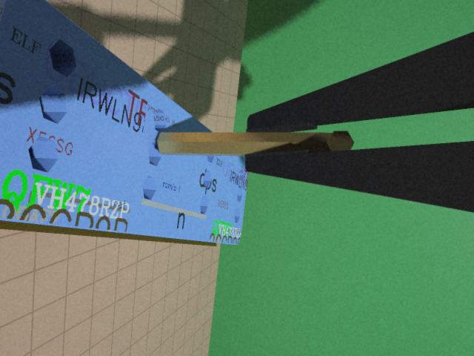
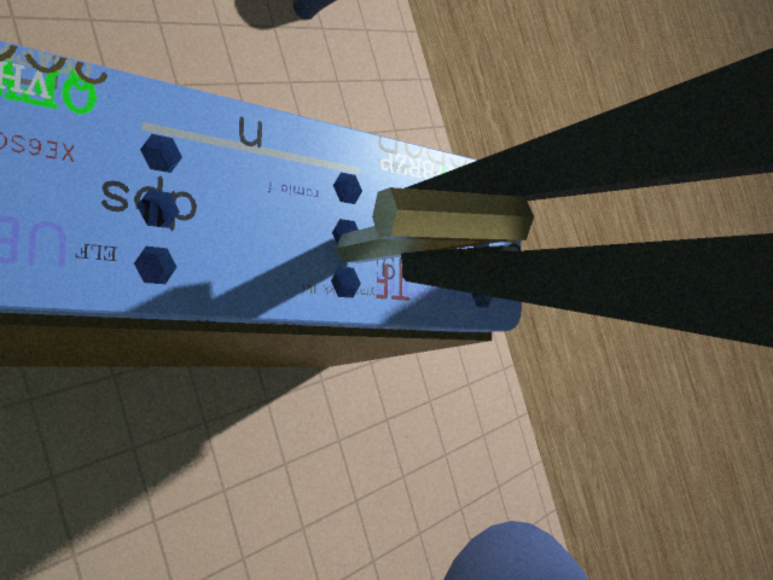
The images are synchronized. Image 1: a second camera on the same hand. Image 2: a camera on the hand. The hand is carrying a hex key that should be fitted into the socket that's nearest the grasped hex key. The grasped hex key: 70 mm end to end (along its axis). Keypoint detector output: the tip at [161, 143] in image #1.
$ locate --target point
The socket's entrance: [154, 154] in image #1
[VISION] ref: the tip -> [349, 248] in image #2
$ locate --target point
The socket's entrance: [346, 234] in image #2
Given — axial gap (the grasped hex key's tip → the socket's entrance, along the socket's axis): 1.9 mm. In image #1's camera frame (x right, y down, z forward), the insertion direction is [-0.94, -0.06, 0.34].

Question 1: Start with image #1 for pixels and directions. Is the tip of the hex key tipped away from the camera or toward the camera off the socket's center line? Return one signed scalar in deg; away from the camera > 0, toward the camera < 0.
-8

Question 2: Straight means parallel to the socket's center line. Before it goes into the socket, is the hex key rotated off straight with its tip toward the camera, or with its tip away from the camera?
It's rotated with its tip toward the camera.

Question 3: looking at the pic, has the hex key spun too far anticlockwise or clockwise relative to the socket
anticlockwise

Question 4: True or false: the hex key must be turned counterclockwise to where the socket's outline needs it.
False

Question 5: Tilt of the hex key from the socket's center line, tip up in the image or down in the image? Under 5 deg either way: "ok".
ok

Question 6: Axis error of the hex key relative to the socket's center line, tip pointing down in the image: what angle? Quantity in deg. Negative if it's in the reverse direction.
1

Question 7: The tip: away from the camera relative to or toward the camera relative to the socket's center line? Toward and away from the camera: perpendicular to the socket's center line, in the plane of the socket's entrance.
Away

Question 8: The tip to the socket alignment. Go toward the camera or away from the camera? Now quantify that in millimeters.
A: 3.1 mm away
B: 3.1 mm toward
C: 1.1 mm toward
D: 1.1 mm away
C

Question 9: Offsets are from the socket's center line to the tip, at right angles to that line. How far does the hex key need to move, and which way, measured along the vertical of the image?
3.9 mm toward the bottom
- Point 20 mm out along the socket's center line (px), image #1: [203, 156]
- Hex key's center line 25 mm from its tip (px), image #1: [225, 144]
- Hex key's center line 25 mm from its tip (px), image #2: [393, 240]
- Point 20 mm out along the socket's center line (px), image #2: [389, 223]
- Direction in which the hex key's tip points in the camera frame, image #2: [-0.45, 0.02, 0.89]
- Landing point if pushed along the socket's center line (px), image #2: [346, 249]
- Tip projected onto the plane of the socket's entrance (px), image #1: [156, 143]

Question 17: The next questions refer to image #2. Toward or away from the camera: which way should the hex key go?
Away from the camera
